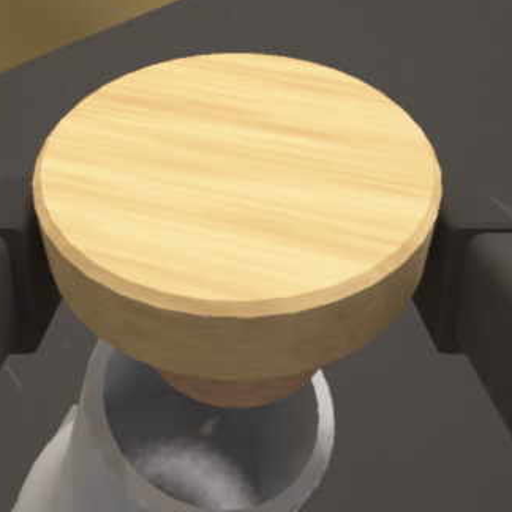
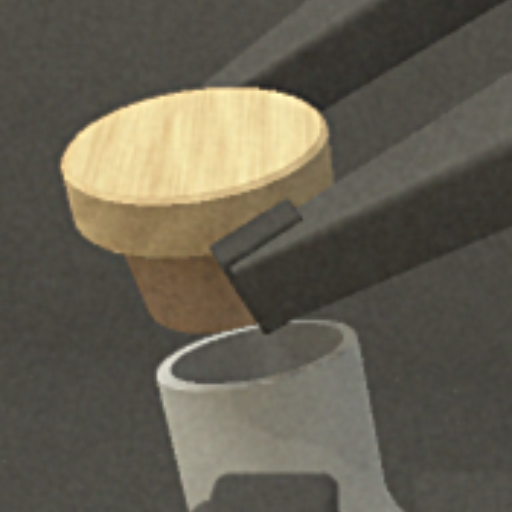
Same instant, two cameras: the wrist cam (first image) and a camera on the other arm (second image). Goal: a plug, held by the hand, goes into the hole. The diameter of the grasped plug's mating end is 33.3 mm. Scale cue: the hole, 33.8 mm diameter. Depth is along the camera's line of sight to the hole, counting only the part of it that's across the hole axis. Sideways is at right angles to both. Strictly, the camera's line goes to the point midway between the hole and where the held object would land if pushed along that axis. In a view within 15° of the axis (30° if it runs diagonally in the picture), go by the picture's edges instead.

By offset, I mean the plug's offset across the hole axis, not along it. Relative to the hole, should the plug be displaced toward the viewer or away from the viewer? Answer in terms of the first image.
Toward the viewer
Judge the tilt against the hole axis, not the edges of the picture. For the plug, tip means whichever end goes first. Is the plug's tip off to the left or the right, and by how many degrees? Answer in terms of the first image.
The right, 15°
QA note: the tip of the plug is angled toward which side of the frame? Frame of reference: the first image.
Right
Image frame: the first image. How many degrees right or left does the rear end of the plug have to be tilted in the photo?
15° right.
